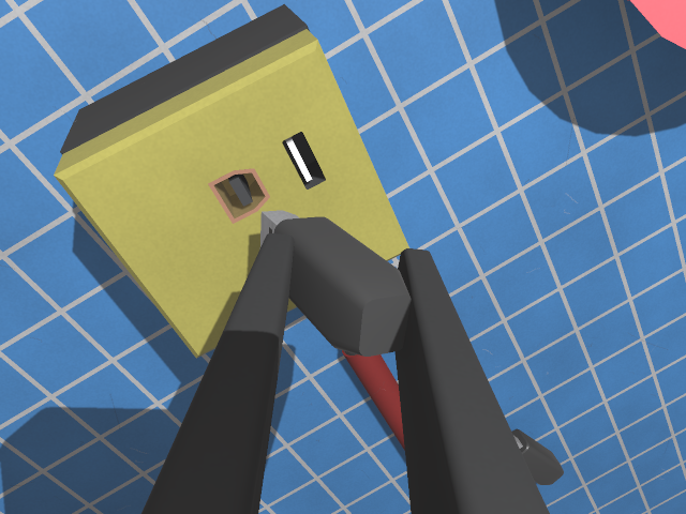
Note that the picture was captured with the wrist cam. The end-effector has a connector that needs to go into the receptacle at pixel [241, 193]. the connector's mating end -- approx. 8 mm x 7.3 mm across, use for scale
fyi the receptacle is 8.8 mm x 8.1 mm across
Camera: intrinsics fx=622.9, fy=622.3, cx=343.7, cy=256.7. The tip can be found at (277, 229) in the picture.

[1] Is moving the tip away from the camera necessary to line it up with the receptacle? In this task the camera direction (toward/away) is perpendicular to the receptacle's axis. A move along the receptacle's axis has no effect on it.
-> No

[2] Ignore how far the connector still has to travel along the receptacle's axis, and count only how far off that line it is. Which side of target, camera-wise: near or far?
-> Far.

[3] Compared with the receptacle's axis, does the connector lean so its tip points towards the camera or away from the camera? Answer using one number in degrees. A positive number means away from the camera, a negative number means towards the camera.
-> 3

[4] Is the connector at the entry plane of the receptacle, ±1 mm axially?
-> No

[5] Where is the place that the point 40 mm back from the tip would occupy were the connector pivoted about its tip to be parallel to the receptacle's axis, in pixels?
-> (316, 352)

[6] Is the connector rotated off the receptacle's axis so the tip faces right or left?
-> Left

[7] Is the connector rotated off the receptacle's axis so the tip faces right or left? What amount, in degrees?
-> Left, 14°

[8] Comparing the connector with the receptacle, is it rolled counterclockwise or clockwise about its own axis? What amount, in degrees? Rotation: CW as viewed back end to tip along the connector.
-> Clockwise, 31°

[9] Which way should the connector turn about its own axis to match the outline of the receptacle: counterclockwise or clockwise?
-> Counterclockwise

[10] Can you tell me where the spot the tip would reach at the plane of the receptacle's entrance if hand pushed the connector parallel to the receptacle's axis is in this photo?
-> (270, 205)

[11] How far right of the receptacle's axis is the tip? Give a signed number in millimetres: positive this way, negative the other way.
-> 5
